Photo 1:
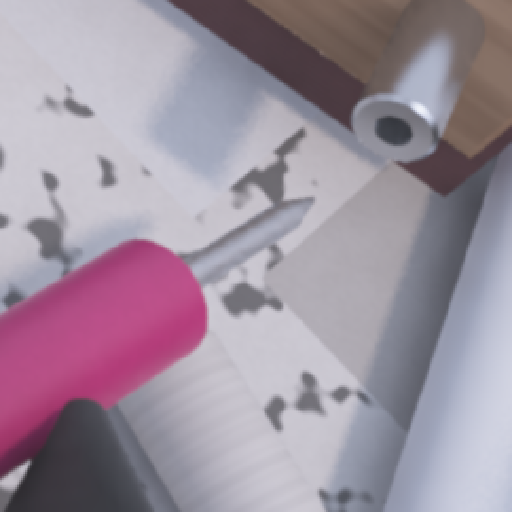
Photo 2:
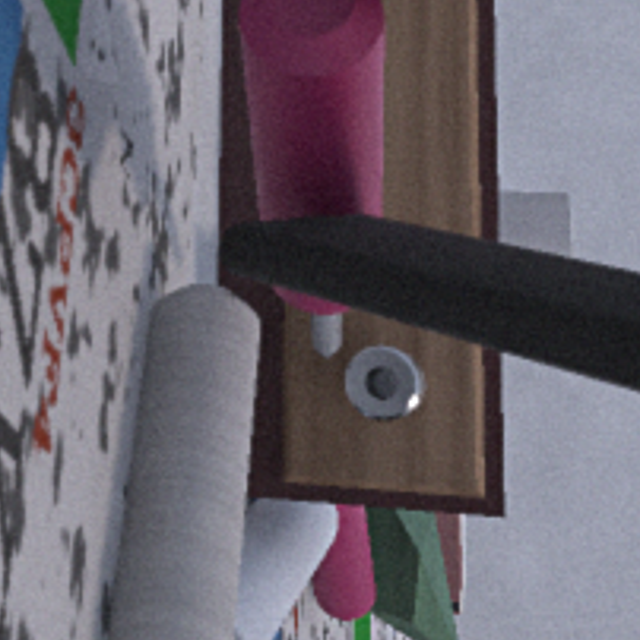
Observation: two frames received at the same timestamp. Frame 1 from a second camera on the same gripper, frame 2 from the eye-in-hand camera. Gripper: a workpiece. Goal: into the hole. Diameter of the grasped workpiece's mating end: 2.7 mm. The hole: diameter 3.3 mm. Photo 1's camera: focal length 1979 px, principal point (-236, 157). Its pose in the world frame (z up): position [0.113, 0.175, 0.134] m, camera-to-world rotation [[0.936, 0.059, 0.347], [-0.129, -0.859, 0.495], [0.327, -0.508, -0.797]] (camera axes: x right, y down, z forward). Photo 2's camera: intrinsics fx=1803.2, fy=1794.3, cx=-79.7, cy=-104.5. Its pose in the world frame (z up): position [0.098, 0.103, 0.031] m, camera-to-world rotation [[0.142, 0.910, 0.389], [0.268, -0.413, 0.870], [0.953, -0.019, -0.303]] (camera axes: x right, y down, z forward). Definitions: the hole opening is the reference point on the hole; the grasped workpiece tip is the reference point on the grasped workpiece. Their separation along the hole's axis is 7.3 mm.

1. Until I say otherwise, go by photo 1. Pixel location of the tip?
(313, 198)

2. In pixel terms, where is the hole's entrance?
(393, 131)

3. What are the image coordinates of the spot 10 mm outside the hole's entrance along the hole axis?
(357, 207)

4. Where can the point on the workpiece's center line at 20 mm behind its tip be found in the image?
(169, 289)

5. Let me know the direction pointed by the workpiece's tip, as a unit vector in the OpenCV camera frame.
[0.73, -0.34, 0.60]

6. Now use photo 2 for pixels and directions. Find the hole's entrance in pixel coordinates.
(381, 383)

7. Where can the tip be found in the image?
(327, 356)

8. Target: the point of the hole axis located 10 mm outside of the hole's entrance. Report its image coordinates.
(375, 383)

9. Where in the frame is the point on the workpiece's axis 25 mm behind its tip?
(321, 246)

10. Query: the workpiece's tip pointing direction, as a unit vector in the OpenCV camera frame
[0.19, 0.59, 0.79]

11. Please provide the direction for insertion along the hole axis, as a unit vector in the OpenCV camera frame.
[0.30, 0.25, 0.92]

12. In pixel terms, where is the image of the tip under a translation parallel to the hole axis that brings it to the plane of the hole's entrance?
(333, 357)

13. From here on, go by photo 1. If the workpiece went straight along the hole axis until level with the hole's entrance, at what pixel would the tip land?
(340, 144)

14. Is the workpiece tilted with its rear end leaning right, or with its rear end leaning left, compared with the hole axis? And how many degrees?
20 degrees left

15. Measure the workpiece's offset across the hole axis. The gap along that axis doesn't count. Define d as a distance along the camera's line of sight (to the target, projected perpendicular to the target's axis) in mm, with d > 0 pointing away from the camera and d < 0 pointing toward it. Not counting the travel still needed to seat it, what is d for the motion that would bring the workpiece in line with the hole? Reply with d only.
-4.0

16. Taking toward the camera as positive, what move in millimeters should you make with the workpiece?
4.0 mm

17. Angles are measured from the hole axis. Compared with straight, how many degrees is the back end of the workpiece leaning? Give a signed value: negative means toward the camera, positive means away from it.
-10°

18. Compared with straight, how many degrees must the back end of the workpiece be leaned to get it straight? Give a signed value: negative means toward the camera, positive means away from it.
+10°

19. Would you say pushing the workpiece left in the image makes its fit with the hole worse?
Yes

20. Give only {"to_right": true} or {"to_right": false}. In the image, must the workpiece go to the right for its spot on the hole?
{"to_right": true}

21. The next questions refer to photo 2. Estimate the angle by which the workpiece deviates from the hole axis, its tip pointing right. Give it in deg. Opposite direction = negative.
-5

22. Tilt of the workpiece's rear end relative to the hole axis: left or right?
Right
